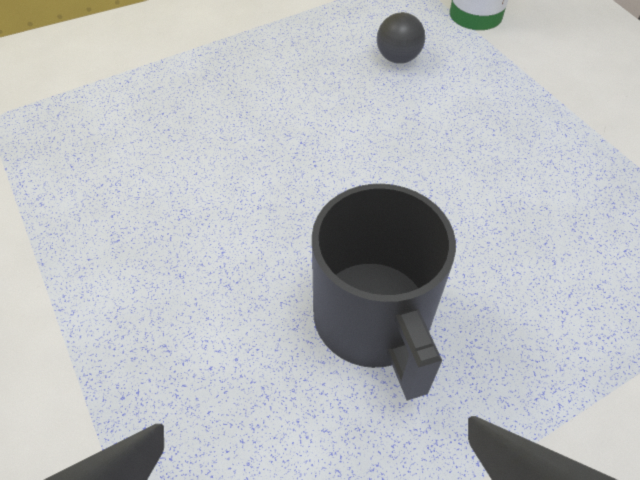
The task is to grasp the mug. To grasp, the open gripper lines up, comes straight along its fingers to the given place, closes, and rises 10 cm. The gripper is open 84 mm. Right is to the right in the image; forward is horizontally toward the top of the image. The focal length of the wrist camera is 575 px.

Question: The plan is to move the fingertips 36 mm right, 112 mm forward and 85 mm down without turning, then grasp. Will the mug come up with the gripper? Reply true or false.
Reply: true

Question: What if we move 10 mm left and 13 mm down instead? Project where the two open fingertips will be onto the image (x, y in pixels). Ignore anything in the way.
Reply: (140, 449) and (425, 443)

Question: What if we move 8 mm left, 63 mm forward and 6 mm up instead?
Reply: (165, 238) and (419, 233)

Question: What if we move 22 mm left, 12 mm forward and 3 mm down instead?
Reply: (96, 397) and (383, 391)

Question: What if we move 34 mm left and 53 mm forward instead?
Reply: (86, 273) and (342, 268)

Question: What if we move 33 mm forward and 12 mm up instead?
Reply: (172, 309) and (460, 303)

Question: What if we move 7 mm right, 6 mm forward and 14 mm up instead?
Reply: (181, 396) and (501, 389)

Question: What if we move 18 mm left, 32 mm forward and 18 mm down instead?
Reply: (138, 354) and (390, 349)
